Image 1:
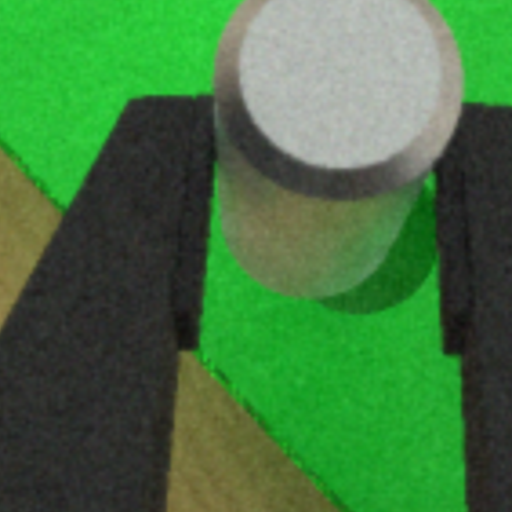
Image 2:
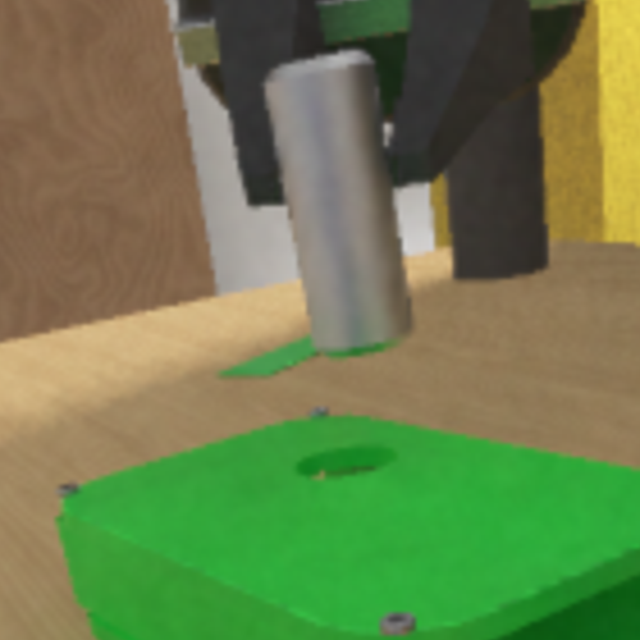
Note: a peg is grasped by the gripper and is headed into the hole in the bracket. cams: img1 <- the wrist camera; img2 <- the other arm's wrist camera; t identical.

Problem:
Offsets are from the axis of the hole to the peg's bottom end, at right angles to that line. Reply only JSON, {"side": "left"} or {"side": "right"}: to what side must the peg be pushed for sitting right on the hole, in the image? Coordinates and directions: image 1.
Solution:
{"side": "right"}
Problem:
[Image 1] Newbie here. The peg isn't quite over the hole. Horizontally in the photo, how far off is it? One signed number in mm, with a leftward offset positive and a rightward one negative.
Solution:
+6.3 mm
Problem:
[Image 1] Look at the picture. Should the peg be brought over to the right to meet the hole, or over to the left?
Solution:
right
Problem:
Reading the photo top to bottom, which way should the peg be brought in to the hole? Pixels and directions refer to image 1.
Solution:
Toward the top
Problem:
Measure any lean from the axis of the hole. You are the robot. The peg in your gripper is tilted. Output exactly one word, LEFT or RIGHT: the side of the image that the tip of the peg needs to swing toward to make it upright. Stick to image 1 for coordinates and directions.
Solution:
RIGHT
